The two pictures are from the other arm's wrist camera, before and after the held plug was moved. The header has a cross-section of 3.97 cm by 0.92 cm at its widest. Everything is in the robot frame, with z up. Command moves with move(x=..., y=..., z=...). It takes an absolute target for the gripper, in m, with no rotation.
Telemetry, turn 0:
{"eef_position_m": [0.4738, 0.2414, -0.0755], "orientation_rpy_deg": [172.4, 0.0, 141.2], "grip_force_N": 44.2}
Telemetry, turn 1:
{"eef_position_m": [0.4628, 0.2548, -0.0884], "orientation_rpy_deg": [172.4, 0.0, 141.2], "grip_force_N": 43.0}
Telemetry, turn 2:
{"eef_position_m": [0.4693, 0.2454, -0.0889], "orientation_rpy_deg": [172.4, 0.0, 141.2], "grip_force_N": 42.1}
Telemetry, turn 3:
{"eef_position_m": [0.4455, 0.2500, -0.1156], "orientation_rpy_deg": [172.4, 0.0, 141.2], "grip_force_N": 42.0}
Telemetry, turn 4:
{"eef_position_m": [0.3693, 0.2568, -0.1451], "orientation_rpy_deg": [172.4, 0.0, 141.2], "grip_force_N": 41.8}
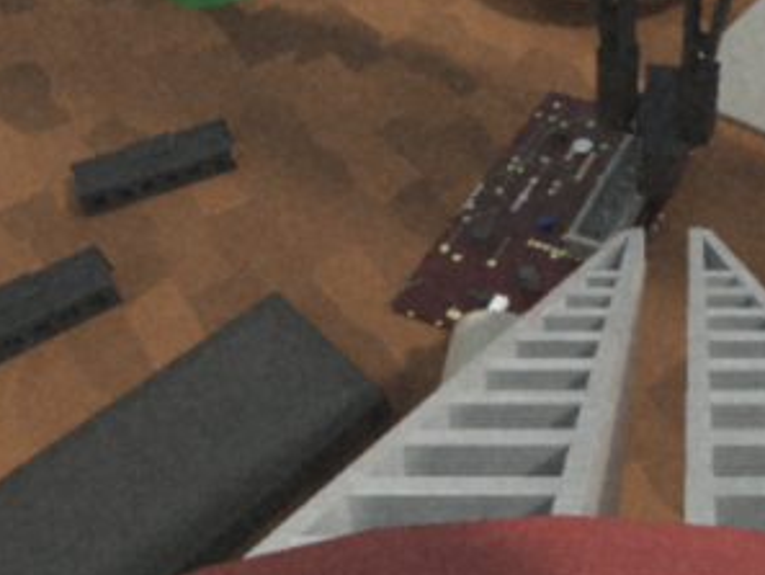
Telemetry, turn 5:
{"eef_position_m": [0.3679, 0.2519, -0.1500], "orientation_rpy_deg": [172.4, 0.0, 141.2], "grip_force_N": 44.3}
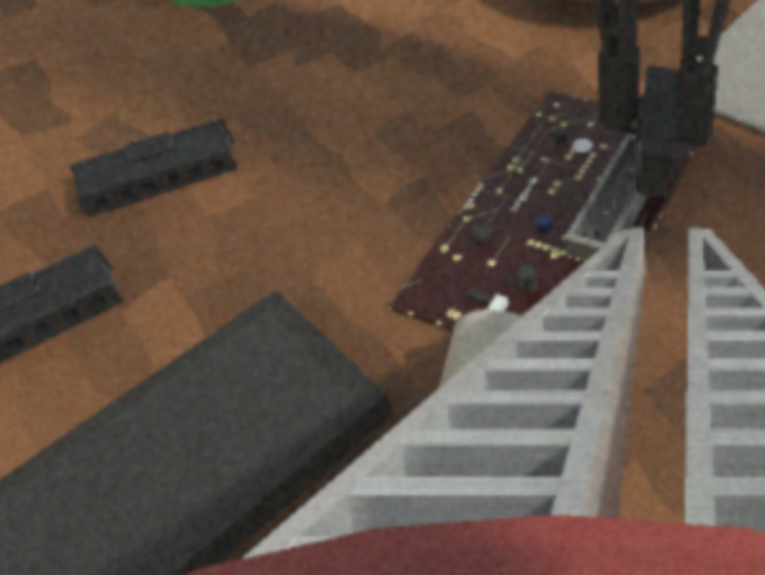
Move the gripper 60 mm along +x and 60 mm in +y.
move(x=0.4279, y=0.3119, z=-0.1500)
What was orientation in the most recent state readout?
[172.4, 0.0, 141.2]
